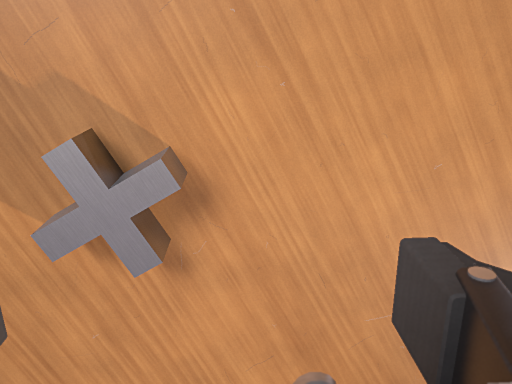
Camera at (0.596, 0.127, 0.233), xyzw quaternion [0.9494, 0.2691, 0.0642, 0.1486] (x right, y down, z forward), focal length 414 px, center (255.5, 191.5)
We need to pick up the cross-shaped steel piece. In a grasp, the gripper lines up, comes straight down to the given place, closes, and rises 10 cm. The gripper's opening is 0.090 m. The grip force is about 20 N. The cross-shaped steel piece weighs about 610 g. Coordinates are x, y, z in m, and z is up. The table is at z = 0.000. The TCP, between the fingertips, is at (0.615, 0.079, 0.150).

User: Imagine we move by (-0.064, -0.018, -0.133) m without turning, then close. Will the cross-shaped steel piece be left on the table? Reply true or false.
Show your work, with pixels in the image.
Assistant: Open fingertips: (6, 120) and (184, 117)
Their height above the table: 0.017 m
Way in: clear.
The fingers overlap it by 0.013 m from their tips.
They only catch its edge, so the first finger pushes it aside.
Answer: true
